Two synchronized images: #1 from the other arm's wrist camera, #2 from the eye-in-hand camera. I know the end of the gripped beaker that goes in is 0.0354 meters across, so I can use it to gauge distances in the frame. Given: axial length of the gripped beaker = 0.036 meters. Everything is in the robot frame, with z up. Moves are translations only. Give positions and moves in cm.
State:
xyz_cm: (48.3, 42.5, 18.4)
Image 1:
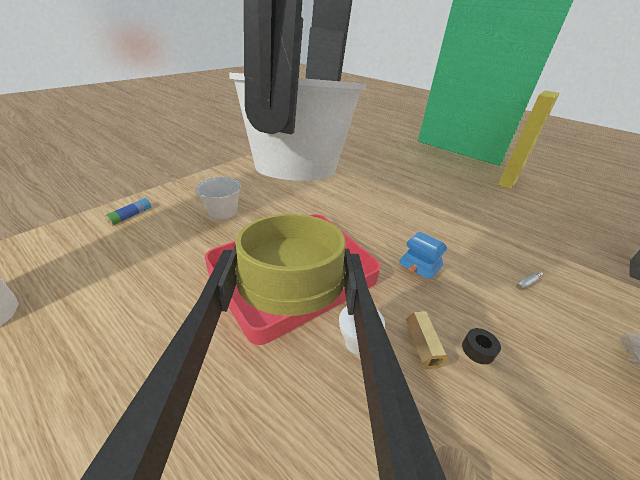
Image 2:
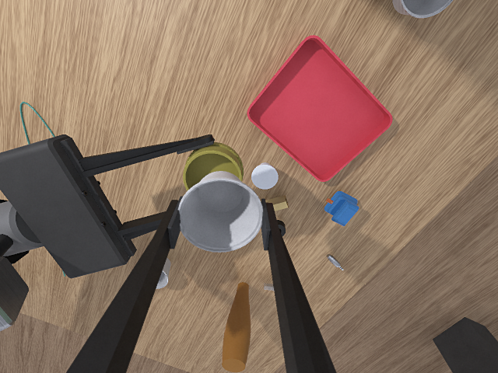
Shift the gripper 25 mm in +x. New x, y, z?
(50.8, 42.5, 18.4)
